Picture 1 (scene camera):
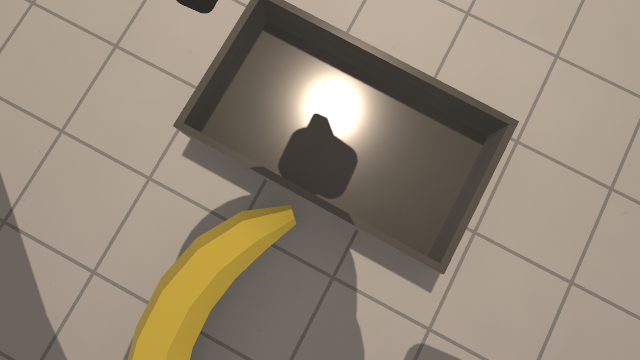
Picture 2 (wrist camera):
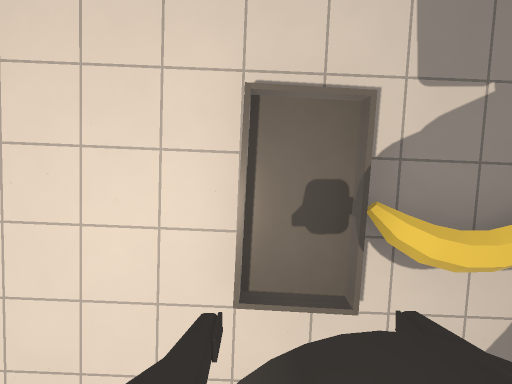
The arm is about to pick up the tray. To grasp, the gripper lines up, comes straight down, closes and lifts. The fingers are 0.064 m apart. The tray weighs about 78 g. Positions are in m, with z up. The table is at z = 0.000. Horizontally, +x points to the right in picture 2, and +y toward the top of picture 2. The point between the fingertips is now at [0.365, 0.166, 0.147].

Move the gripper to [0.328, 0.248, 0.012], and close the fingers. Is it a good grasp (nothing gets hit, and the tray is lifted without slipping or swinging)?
Yes.

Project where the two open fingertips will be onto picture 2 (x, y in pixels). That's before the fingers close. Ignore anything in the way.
[187, 127] and [276, 126]

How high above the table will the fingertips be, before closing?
0.012 m
